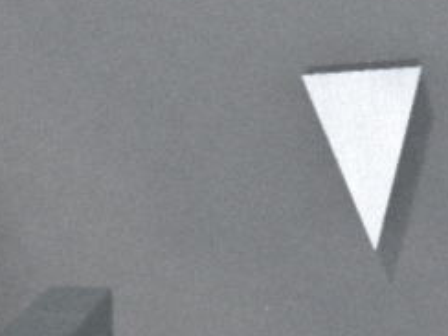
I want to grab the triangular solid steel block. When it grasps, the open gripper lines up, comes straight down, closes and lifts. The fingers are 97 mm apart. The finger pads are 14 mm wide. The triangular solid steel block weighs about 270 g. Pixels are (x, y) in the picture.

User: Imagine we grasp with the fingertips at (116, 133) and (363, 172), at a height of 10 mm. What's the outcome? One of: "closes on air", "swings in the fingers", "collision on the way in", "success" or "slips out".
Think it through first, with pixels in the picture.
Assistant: Way in: a finger hits the triangular solid steel block at (361, 201).
Answer: collision on the way in
